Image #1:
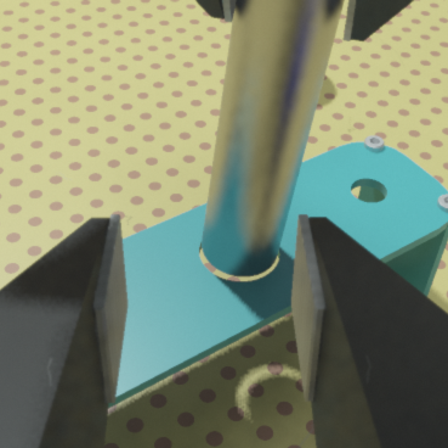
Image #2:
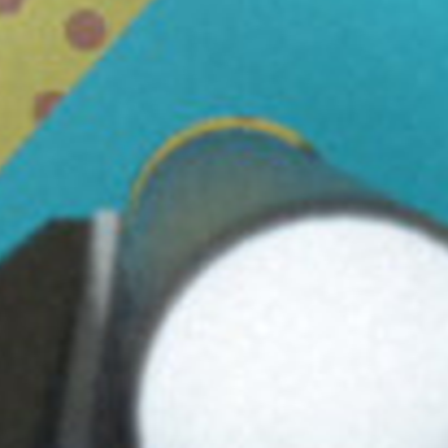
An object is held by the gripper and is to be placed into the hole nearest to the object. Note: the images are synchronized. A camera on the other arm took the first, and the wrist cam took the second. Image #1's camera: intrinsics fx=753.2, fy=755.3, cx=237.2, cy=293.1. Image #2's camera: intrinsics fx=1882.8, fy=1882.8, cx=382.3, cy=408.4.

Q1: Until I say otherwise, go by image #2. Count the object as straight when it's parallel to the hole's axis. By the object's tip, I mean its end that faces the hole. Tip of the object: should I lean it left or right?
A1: Right.

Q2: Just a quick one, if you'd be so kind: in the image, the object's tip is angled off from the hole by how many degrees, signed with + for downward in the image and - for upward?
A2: -2°

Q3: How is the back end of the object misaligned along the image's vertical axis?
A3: Tilted down
